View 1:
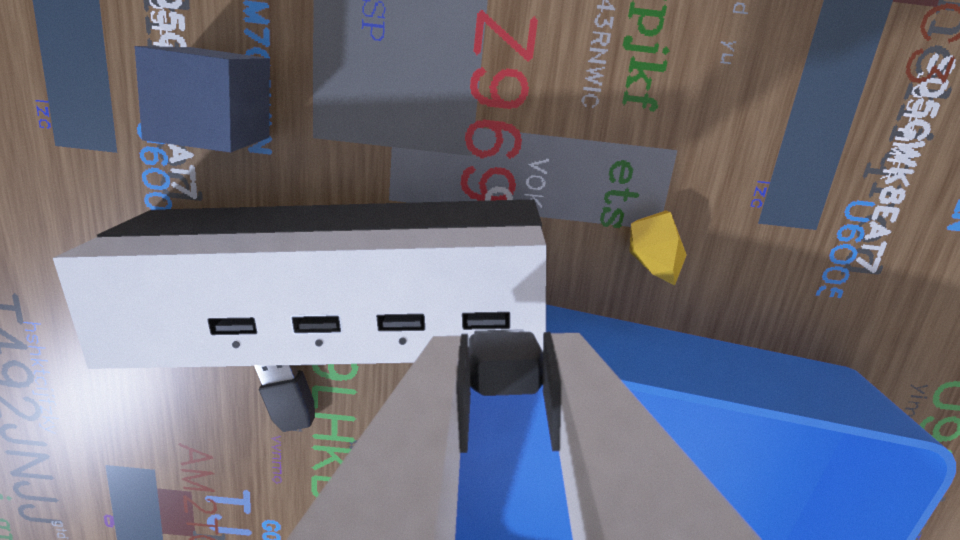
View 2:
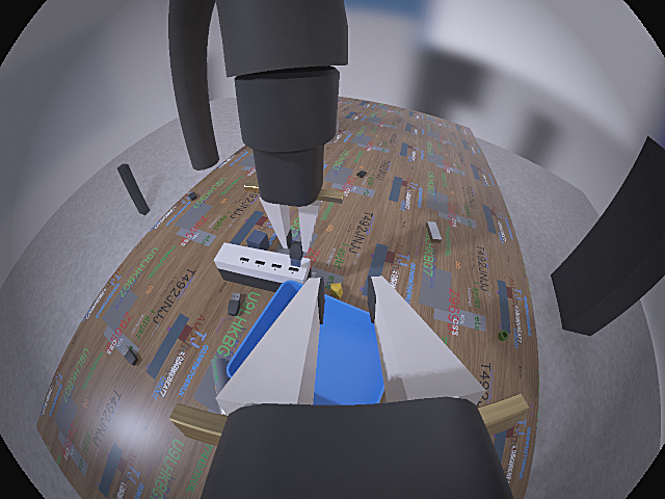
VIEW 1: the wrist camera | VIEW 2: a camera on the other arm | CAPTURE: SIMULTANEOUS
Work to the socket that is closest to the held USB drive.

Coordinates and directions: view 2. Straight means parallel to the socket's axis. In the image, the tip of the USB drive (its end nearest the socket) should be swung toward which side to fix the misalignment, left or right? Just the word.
right
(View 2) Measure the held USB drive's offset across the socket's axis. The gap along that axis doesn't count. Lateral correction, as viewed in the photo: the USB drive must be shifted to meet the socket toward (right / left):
Left
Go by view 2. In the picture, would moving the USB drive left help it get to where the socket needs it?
Yes
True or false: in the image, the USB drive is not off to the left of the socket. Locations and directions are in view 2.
True
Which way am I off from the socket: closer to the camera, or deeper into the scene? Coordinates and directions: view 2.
Closer to the camera.
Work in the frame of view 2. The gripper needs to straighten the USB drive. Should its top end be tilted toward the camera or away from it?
toward
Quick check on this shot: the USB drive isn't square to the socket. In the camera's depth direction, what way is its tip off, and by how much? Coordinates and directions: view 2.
Toward the camera, 13°
